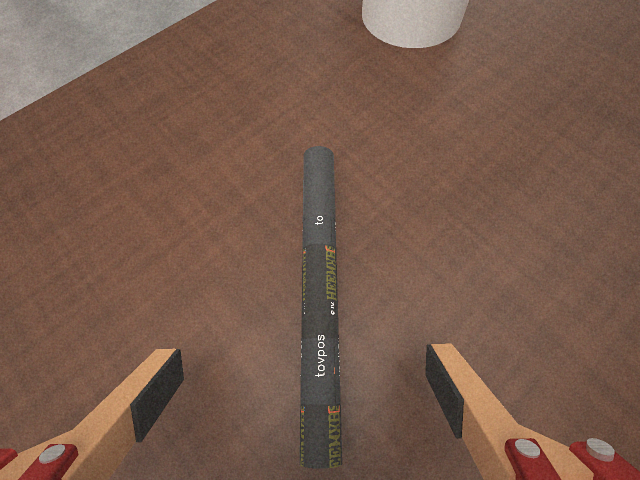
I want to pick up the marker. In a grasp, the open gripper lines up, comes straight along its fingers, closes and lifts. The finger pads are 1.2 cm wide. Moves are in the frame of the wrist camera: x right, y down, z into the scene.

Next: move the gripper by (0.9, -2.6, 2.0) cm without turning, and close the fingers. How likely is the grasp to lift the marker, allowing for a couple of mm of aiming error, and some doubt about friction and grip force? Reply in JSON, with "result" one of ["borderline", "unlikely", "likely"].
{"result": "unlikely"}

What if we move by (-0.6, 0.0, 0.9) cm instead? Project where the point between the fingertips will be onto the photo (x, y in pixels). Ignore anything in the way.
(288, 353)
